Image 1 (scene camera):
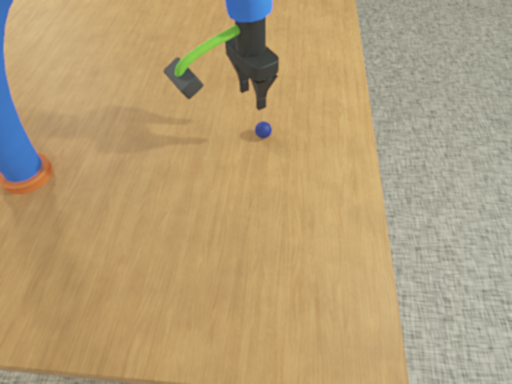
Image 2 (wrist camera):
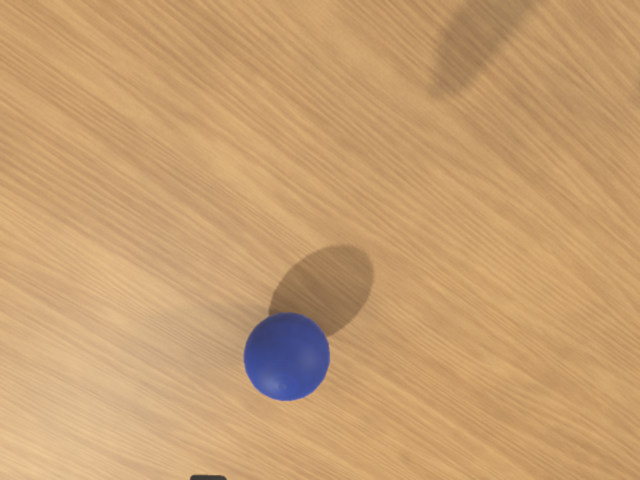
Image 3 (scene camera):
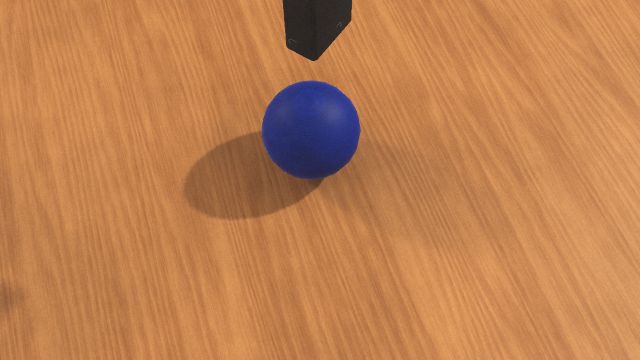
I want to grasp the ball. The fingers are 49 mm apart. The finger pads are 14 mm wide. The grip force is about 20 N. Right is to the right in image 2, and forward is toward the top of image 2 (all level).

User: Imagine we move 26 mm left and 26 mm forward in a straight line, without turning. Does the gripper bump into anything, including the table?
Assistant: No.
